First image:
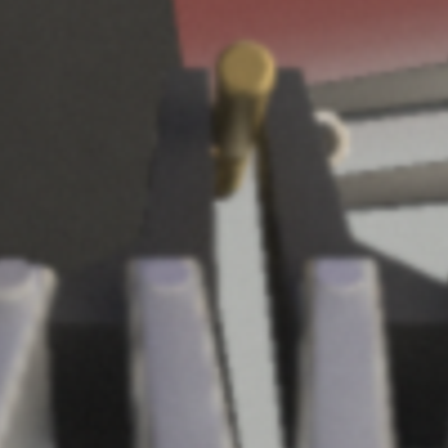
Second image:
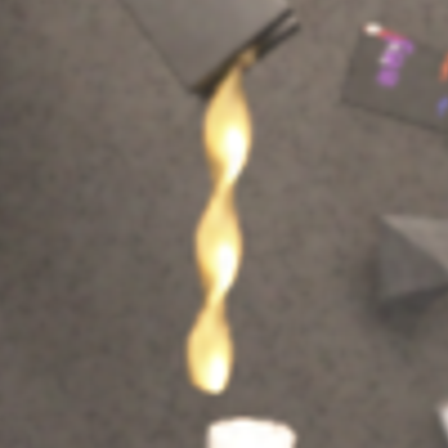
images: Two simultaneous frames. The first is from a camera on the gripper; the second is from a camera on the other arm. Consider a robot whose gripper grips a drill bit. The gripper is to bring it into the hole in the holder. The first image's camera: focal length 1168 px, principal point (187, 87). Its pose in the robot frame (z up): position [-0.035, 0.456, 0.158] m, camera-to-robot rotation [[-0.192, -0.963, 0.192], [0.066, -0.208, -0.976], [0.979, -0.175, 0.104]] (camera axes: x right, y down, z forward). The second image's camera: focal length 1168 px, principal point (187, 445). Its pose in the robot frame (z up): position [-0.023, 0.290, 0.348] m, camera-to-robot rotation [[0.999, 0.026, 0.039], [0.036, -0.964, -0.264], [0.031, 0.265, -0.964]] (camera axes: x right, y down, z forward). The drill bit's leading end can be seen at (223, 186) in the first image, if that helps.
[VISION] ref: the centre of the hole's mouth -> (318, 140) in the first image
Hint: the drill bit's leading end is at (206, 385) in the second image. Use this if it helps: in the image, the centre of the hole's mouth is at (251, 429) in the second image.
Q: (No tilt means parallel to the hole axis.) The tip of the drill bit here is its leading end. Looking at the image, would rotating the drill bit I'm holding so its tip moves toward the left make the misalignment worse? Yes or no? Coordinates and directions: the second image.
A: Yes
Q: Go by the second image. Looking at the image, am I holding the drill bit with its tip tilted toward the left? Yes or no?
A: Yes
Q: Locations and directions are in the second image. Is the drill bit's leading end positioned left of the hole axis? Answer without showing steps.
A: yes
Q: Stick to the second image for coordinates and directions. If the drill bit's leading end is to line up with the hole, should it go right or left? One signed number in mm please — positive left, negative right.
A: -6
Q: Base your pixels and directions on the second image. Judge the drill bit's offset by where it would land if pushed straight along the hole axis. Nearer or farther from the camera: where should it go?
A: nearer
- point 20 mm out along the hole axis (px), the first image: (334, 121)
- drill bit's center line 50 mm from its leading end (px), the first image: (233, 128)
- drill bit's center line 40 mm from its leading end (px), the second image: (229, 101)
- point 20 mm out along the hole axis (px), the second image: (258, 275)
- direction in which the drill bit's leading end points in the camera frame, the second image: [-0.08, 0.98, 0.20]
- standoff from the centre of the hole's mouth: 3 mm
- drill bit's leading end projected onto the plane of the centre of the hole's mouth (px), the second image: (205, 403)
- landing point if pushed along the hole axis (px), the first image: (222, 188)
